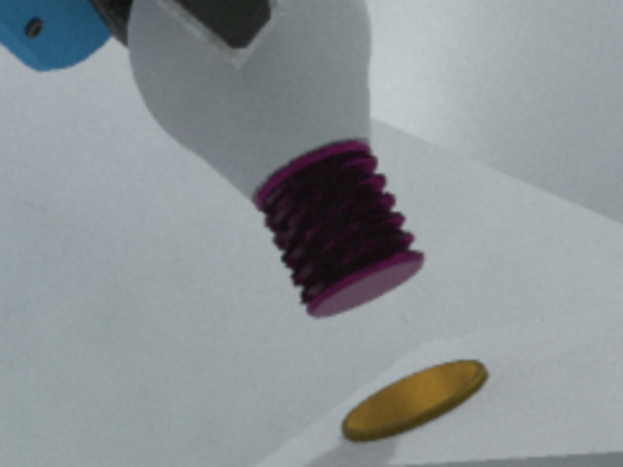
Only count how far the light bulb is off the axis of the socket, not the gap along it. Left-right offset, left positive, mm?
-0.9 mm
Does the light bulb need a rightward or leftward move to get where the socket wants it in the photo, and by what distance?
Leftward, 0.9 mm
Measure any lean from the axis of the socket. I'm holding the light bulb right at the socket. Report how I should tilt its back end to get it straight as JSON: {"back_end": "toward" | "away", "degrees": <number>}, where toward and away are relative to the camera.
{"back_end": "toward", "degrees": 20.0}
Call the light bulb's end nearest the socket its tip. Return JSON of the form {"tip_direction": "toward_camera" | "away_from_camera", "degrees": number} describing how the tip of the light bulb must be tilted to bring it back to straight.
{"tip_direction": "away_from_camera", "degrees": 20.0}
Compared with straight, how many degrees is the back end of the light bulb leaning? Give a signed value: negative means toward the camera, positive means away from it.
+20.0°
